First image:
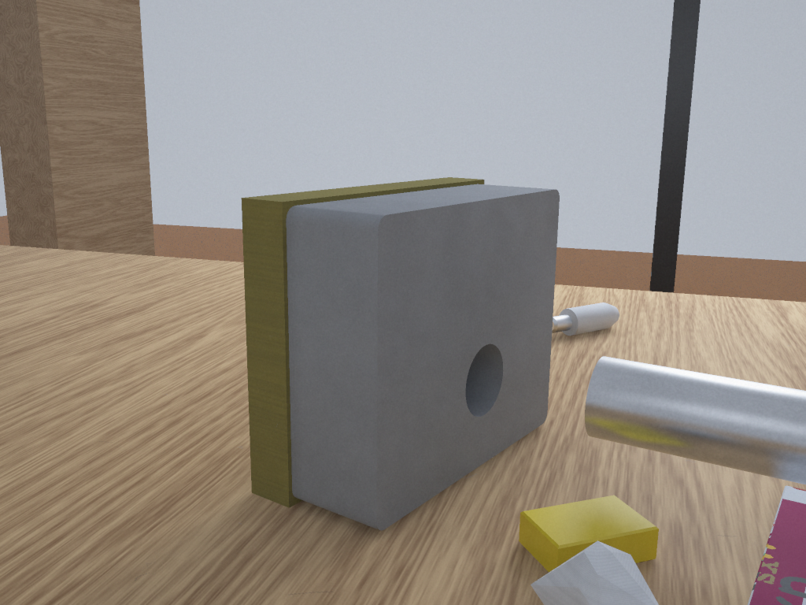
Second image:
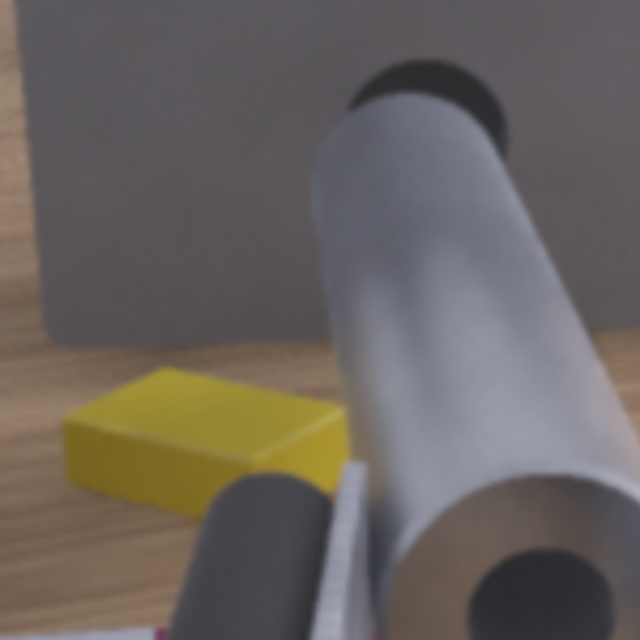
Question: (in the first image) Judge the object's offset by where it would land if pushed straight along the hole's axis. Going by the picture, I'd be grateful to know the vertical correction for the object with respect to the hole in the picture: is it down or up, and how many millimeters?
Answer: Down, 3.1 mm

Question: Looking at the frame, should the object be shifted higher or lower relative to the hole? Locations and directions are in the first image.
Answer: Lower

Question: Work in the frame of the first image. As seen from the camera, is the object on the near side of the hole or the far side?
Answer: near

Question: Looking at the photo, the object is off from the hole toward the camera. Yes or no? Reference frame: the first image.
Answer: Yes

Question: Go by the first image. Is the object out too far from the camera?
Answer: No

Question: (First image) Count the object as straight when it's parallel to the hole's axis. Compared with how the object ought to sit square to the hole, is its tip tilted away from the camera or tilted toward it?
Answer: Toward it
